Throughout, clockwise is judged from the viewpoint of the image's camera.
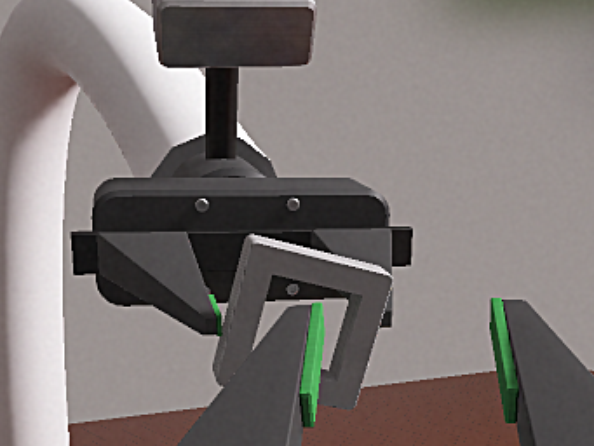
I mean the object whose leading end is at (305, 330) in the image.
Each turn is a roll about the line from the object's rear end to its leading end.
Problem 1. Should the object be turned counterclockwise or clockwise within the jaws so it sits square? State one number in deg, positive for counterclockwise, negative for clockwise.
15
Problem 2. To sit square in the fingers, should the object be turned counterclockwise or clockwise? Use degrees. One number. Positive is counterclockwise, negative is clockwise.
15
